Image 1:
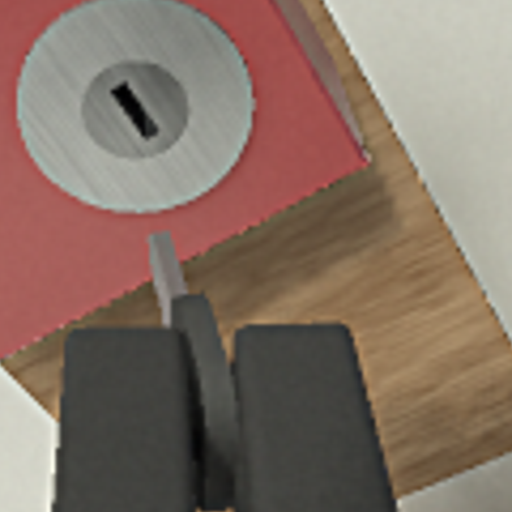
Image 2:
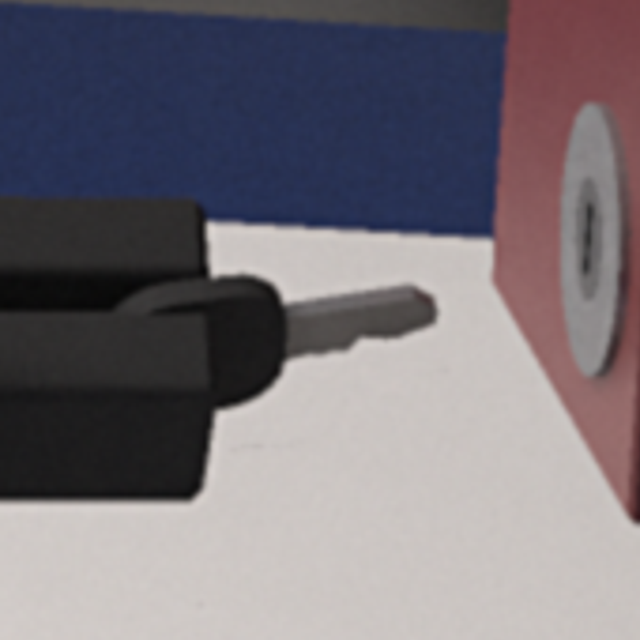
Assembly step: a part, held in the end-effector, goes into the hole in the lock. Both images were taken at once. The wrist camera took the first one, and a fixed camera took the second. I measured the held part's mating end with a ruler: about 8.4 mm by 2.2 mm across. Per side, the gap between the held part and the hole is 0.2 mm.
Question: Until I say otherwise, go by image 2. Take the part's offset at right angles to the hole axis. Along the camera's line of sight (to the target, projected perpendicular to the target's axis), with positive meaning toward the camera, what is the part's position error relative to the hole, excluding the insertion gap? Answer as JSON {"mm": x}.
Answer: {"mm": -6.1}

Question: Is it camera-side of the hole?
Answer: No.

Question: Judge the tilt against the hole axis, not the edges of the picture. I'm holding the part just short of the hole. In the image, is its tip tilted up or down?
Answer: Up

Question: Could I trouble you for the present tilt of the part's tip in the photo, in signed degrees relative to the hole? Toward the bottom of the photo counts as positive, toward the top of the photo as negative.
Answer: -9°

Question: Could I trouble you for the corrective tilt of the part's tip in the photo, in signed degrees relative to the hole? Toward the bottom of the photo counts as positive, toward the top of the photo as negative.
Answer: +9°

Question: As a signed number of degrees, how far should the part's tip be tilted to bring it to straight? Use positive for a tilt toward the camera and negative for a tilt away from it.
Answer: +3°

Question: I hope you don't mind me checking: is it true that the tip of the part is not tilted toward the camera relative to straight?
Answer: Yes

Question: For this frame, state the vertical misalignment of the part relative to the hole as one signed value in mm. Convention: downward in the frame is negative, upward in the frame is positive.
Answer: -8.3 mm
